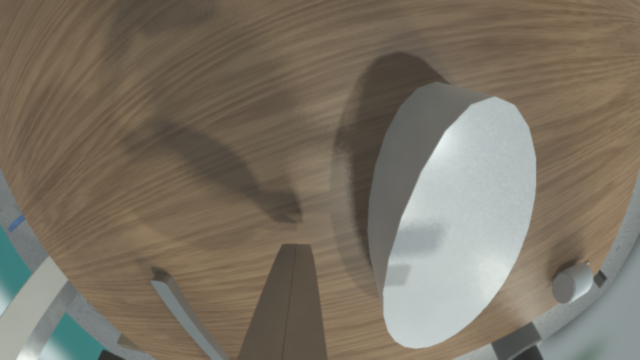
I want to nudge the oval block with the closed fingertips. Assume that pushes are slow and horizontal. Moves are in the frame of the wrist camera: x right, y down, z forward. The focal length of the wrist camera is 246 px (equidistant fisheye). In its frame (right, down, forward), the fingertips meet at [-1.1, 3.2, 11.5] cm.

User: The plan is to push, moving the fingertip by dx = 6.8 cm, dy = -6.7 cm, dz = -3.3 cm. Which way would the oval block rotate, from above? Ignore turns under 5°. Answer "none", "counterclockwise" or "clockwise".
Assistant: clockwise
